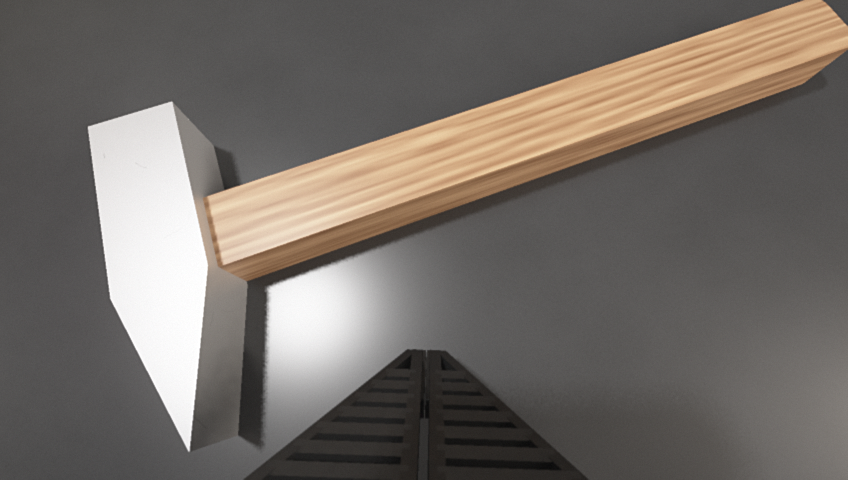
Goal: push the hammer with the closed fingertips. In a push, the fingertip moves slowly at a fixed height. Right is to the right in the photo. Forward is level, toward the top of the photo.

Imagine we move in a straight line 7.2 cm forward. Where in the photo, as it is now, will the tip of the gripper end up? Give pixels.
(425, 124)

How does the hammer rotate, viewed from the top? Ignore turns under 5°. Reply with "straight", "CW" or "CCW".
CCW
